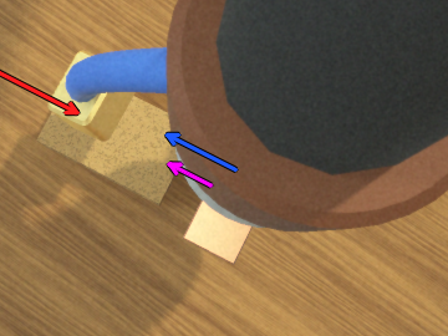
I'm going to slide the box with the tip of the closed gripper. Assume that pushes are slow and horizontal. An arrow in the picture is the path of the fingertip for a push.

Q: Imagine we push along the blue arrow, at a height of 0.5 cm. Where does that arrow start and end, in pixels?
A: From (235, 169) to (167, 134)

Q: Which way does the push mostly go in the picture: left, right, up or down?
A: left

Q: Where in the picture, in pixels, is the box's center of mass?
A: (119, 137)

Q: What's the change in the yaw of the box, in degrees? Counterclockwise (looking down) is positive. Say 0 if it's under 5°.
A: 7
